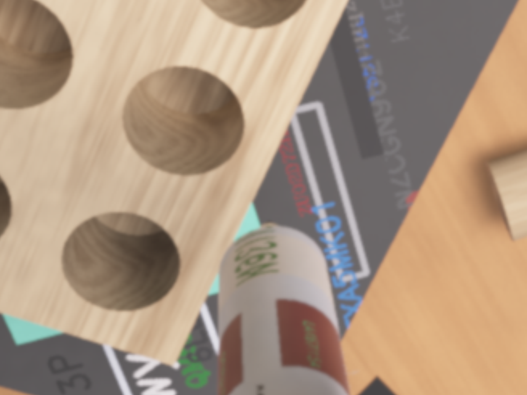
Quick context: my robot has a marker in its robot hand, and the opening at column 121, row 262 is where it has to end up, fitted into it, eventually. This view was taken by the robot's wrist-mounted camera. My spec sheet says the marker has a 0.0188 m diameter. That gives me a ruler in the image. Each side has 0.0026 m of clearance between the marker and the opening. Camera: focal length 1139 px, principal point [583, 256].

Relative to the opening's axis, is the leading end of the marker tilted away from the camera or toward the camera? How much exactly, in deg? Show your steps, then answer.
Leading end at [269, 225]
50 mm back along its center line: [280, 346]
If it were straight, that would be at [275, 353]
The difference has a component of 8.0 px toward the camera
At about 5.48 px/mm, that's 8.0 / 5.48 = 1.5 mm
Its tail end leans asin(1.5 / 50) = 2° that way, so its leading end points away from the camera
So: Away, 2°

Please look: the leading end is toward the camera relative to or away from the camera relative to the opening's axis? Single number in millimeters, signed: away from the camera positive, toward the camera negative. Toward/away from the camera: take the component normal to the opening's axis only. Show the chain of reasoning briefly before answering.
Leading end at [269, 225], opening at [121, 262]
Gap along the axis ≈ 24.7 mm
Pushed straight in, it lands at [266, 178]
Its miss has a component of 96.5 px toward the camera
Scale that way ≈ 4.23 px/mm
Offset = 96.5 / 4.23 = 22.8 mm
So: -22.8

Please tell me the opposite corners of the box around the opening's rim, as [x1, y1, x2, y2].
[61, 211, 180, 311]

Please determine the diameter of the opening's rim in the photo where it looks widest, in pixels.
119 px

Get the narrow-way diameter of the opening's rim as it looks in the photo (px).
99 px

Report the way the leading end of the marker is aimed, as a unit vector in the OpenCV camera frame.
[-0.28, -0.41, 0.87]

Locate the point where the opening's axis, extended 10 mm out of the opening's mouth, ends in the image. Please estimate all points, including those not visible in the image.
[117, 283]
